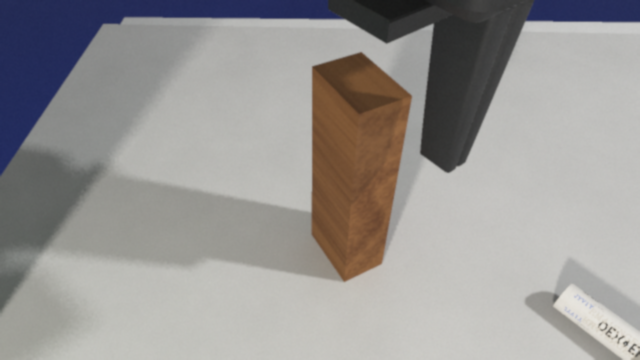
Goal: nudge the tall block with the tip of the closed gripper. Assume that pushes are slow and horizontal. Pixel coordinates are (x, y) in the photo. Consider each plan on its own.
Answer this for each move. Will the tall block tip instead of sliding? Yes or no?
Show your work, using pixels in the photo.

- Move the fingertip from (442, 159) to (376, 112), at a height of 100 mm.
Center of mass: (351, 179)
The push is 100 mm up, and the edge of the base is 22 mm past the center of mass.
Tipping takes table friction over about 0.2, and most tables have more.
Answer: Yes

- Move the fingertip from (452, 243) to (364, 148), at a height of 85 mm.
Center of mass: (351, 179)
The push is 85 mm up, and the edge of the base is 19 mm past the center of mass.
Tipping takes table friction over about 0.2, and most tables have more.
Answer: Yes
